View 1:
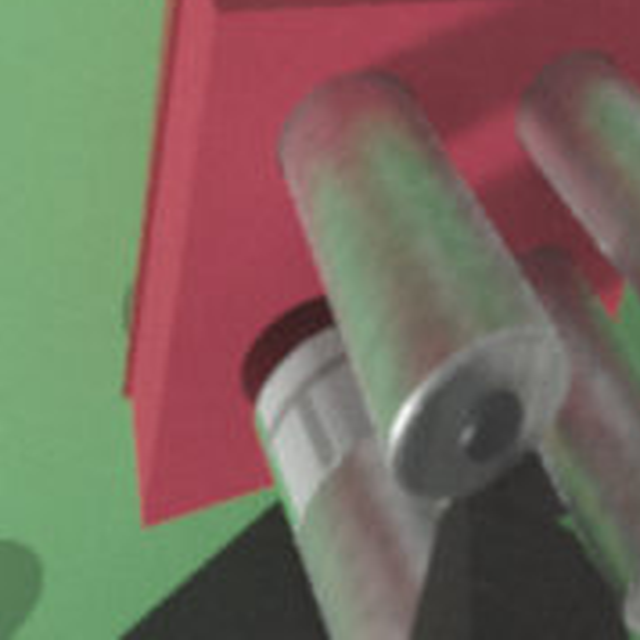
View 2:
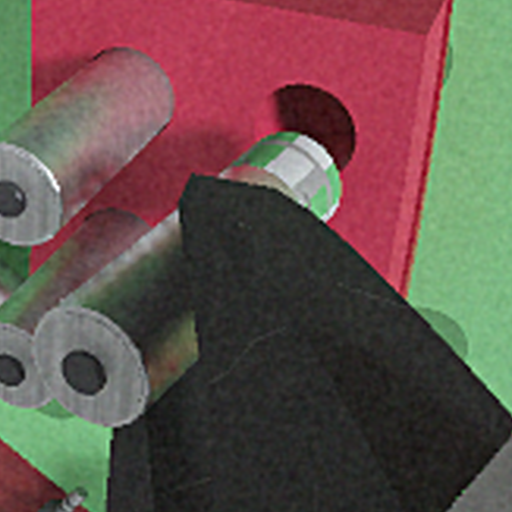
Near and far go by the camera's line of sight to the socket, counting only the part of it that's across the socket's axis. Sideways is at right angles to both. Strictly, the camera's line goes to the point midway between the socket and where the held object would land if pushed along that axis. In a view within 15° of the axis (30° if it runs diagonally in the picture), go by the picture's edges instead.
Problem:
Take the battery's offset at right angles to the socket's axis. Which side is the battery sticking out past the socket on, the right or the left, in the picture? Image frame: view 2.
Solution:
right

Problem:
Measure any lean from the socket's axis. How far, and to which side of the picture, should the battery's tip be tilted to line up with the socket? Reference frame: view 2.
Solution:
6.7° to the left

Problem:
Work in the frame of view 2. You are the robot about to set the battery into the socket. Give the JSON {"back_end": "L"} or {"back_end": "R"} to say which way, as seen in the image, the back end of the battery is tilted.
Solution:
{"back_end": "L"}

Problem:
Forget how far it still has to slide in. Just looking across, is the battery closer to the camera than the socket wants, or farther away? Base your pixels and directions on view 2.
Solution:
farther away

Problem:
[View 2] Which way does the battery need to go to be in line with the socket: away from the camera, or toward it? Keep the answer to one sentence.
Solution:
It needs to go toward the camera.

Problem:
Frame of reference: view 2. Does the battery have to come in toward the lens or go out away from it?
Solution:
in
